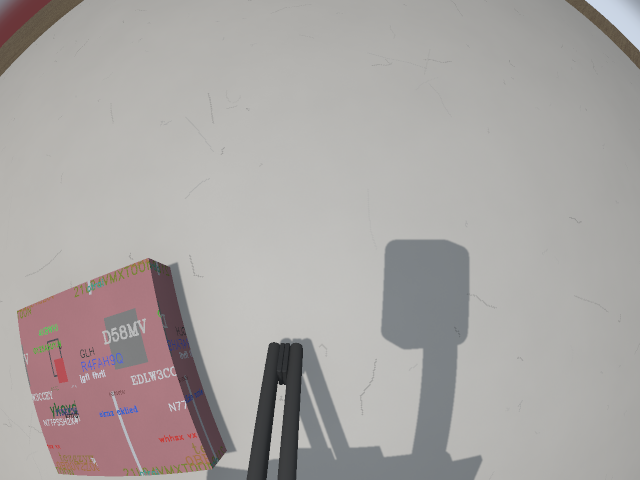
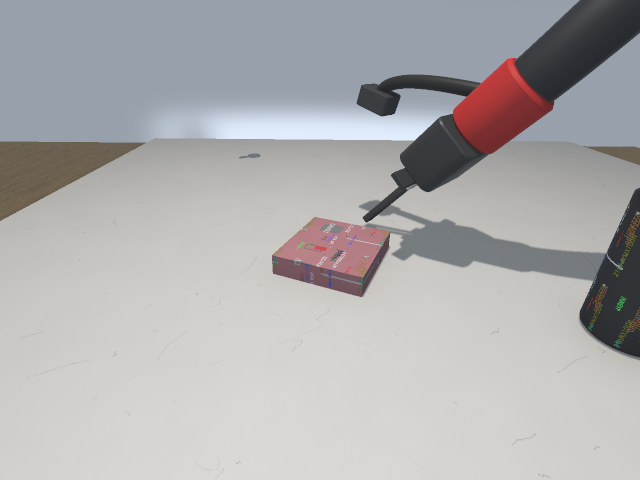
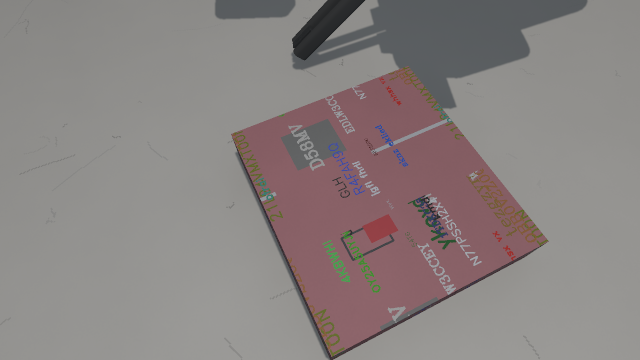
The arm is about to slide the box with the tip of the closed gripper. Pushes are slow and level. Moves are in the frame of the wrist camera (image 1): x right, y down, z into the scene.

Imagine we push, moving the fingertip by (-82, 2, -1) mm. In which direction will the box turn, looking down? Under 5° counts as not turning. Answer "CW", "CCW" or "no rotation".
CCW

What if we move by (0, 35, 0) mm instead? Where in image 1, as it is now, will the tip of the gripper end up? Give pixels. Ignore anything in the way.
(288, 417)

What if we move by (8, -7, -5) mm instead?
(303, 337)

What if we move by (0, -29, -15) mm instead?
(280, 289)

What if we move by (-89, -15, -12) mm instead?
(93, 309)

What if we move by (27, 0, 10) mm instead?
(347, 342)

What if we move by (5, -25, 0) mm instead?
(297, 292)
